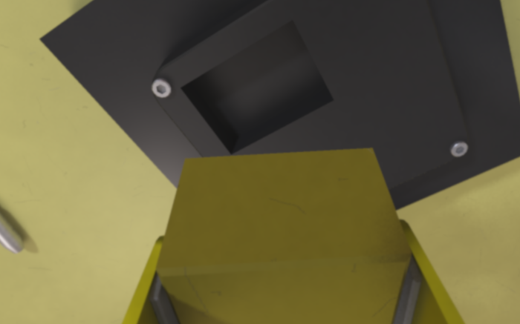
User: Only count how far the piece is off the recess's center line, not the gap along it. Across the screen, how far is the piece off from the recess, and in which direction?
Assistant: 6.1 mm to the right

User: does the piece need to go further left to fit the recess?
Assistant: yes

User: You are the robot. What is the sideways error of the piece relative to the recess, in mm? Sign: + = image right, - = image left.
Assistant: +6.1 mm

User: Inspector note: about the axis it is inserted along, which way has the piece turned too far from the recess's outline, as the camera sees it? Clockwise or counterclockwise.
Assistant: clockwise

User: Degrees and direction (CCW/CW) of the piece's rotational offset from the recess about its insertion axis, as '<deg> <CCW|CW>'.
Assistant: 27 CW

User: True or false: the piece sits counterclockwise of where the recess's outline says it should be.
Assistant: False.

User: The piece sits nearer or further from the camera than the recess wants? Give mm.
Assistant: Further, 8.3 mm.

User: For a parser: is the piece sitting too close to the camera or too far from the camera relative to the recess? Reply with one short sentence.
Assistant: It is too far from the camera.

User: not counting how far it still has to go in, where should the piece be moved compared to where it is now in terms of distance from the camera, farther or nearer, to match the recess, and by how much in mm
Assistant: nearer, 8.3 mm

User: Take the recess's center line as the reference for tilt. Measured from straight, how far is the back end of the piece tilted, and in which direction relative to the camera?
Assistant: 5°, away from the camera
